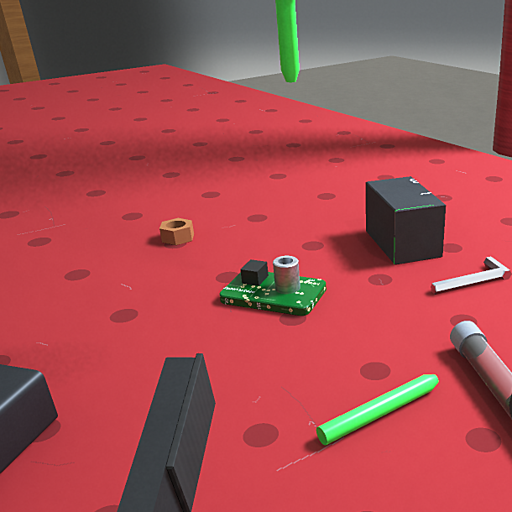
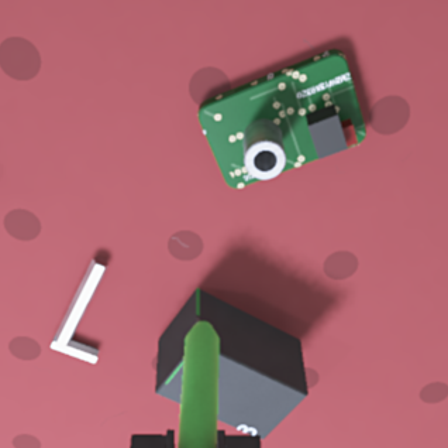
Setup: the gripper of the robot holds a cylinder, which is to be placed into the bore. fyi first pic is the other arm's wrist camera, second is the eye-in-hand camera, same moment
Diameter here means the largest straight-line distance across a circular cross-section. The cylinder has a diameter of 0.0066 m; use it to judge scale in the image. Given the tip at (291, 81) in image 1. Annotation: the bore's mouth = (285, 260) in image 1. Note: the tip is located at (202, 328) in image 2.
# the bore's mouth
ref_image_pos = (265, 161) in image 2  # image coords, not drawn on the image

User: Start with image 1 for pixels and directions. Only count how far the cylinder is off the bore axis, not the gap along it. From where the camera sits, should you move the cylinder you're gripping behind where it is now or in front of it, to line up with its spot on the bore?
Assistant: Behind
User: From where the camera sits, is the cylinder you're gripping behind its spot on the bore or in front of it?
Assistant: In front
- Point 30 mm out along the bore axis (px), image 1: (280, 197)
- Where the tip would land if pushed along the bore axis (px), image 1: (304, 276)
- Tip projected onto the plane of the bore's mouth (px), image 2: (202, 140)
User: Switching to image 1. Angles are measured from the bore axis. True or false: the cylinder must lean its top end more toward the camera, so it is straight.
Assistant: False
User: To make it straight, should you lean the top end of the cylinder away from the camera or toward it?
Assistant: away
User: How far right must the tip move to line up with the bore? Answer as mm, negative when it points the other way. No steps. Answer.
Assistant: -8
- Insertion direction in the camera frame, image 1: [0.00, 0.85, 0.53]
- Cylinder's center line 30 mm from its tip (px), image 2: (197, 438)
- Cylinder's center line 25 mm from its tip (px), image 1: (285, 4)
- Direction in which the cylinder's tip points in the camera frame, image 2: [0.02, -0.67, 0.74]
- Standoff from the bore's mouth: 80 mm
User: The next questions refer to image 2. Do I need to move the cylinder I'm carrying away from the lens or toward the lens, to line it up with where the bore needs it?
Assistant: I need to move it away from the lens.
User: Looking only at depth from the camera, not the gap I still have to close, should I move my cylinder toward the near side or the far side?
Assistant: Toward the far side.
